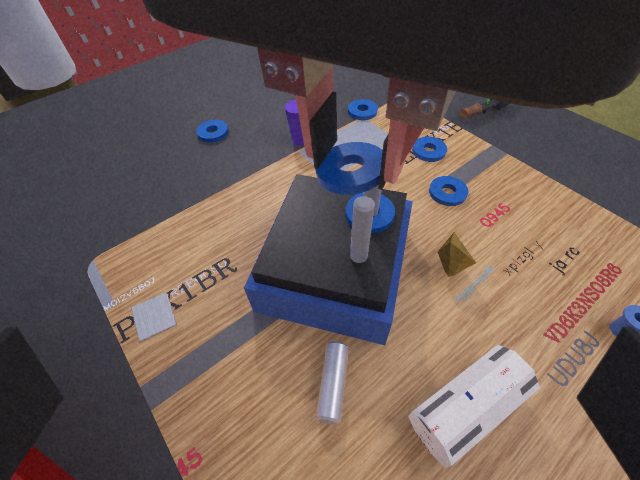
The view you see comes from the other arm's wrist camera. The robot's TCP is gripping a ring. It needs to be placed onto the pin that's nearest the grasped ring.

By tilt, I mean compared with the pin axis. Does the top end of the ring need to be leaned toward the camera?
Yes

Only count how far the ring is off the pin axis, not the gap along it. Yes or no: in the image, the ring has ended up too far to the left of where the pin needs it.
Yes

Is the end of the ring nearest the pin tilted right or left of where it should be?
right
